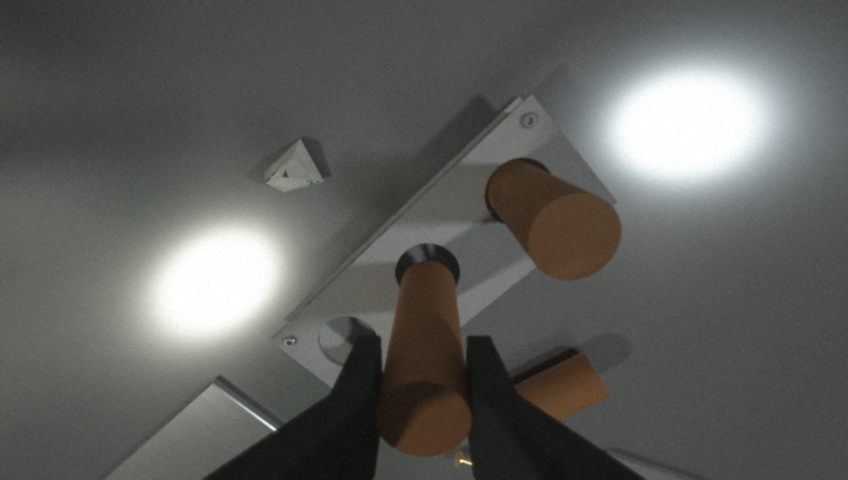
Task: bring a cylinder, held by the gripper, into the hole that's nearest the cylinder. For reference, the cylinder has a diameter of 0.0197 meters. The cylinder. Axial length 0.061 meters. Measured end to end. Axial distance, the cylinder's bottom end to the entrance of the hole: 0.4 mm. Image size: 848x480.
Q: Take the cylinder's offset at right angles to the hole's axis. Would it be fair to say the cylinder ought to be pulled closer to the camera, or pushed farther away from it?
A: pulled
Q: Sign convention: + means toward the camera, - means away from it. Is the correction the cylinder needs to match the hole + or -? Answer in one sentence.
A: The correction is +.
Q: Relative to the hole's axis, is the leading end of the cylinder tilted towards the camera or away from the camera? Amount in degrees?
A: 0 degrees
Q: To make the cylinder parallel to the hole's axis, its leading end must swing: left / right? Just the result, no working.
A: Left
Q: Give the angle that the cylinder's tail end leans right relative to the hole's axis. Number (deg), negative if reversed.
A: -2
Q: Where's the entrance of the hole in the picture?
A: (427, 273)
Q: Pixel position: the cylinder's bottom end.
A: (428, 285)
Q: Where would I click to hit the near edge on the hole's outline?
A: (426, 243)
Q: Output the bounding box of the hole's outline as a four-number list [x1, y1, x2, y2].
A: [395, 243, 460, 302]
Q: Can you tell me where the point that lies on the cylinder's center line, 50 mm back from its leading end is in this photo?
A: (424, 383)
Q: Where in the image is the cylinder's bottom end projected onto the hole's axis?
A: (427, 274)
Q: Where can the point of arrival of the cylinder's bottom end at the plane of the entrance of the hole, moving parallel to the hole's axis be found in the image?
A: (428, 285)
